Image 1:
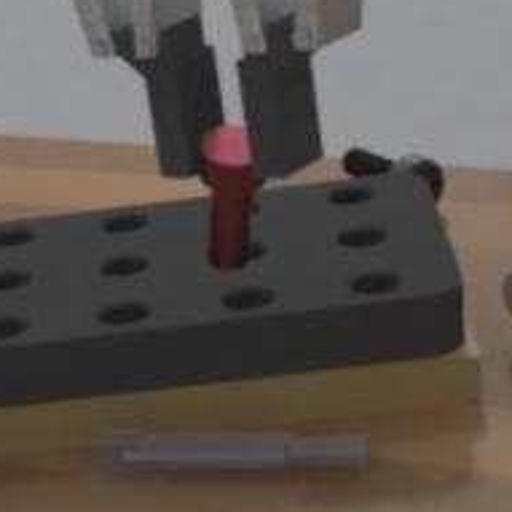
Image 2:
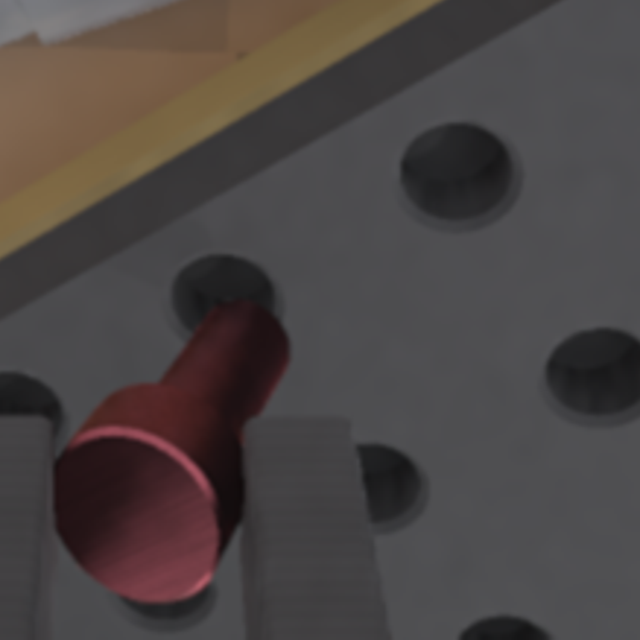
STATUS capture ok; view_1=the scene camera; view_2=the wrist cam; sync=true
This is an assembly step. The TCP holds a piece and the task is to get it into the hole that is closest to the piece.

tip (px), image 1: (227, 258)
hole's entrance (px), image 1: (248, 297)
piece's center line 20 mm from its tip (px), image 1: (231, 196)
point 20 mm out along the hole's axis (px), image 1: (241, 228)
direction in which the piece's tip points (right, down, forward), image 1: [-0.01, 0.67, 0.74]
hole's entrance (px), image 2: (222, 304)
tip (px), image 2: (245, 344)
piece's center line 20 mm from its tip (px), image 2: (188, 431)
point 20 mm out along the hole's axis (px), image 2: (214, 408)
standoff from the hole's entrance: 12 mm
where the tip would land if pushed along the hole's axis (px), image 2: (248, 283)
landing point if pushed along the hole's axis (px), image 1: (232, 300)
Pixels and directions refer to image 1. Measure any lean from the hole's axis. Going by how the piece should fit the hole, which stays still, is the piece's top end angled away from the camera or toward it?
The top end is angled 15.9 degrees toward the camera.
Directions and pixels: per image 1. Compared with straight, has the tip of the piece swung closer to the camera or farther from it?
farther
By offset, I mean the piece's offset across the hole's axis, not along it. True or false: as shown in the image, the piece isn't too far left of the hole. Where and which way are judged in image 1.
False
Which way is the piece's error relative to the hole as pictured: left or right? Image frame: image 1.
Left
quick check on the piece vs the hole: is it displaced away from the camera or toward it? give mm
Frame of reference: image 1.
toward the camera, 1 mm
